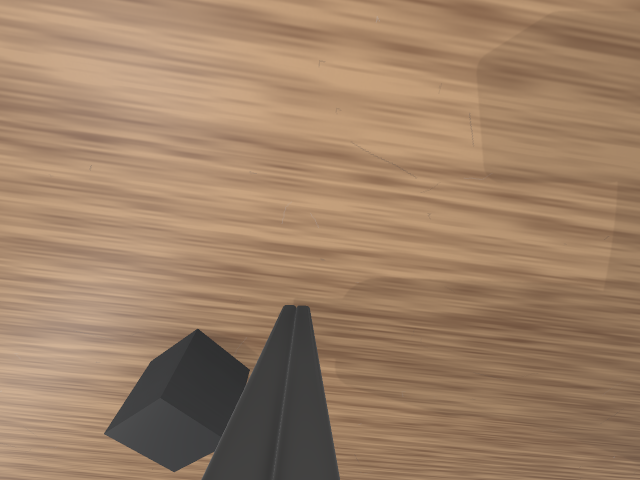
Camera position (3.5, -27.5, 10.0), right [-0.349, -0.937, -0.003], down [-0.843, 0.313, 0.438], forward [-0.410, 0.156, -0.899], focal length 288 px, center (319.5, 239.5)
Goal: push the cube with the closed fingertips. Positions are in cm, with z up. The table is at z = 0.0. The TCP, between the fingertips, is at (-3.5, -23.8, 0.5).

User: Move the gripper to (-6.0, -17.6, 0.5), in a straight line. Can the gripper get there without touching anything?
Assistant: No.
